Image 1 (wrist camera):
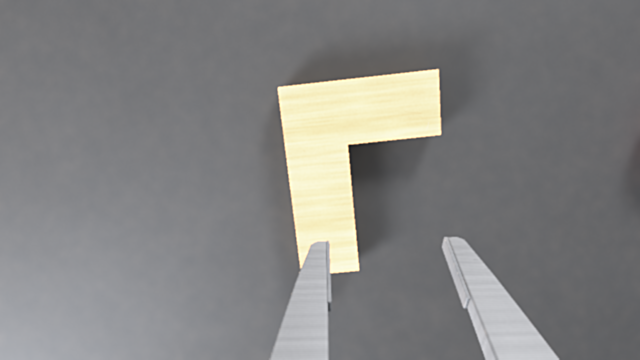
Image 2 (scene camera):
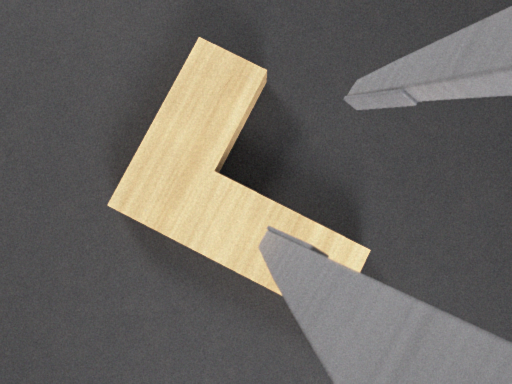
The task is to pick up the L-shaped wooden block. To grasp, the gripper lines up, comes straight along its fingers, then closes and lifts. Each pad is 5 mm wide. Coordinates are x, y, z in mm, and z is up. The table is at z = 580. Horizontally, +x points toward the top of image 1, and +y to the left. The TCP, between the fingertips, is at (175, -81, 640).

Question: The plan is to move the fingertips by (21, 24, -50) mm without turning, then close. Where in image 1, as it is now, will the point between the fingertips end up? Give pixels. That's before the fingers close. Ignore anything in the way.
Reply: (319, 161)

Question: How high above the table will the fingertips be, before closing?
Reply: 11 mm

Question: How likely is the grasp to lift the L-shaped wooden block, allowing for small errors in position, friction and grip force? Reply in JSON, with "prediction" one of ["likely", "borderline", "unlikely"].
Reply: {"prediction": "likely"}

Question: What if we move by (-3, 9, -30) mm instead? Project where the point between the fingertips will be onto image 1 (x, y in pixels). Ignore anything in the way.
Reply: (354, 222)

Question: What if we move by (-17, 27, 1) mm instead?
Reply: (308, 287)

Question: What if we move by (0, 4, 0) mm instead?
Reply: (375, 243)

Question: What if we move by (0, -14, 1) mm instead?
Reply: (427, 244)

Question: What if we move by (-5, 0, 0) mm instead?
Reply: (385, 256)

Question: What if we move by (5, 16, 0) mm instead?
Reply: (339, 228)
